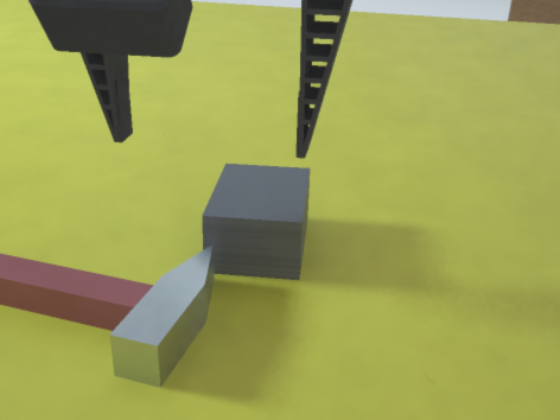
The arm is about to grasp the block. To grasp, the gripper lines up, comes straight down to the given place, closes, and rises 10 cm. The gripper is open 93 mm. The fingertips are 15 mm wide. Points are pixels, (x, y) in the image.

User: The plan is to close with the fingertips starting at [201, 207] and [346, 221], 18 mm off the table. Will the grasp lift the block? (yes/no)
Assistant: yes
